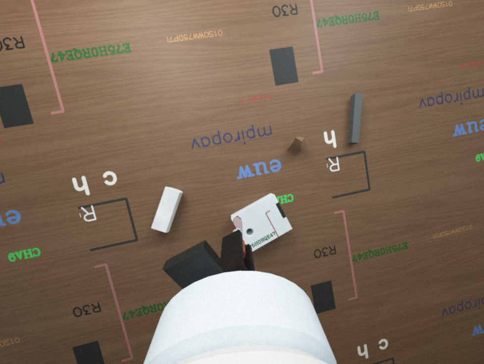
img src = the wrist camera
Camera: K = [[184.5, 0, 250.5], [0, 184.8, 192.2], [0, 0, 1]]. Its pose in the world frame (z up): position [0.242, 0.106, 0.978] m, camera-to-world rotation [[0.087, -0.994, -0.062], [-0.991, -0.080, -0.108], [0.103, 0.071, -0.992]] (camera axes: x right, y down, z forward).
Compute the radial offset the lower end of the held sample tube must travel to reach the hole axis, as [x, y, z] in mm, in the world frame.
[-37.6, -23.9, 0.0]

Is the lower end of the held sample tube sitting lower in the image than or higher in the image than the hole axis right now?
Higher

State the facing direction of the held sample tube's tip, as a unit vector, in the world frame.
[0.31, 0.02, -0.95]

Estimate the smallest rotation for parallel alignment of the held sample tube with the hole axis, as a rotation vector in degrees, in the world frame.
[-1, 18, 0]

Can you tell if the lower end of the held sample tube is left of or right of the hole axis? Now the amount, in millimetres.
Left, 21 mm

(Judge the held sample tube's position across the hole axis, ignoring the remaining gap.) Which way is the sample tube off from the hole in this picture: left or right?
left

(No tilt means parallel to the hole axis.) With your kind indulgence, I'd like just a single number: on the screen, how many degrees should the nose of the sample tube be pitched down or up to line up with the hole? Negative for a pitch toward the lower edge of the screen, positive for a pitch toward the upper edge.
-18°

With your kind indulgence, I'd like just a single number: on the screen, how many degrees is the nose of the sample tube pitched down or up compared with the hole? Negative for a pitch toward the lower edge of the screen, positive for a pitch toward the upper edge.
+18°

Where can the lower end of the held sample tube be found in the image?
(237, 216)

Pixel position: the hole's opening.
(249, 232)

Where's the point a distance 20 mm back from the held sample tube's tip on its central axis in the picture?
(237, 227)

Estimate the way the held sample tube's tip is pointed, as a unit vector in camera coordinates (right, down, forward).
[-0.09, -0.38, 0.92]

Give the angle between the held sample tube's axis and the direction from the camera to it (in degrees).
30°

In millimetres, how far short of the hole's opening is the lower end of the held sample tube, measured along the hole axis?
Hard to tell from this far: about 69 to 98 mm. A closer look would help.

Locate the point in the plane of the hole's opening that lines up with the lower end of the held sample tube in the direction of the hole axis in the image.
(235, 205)

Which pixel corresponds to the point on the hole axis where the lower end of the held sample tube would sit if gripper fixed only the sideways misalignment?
(257, 254)
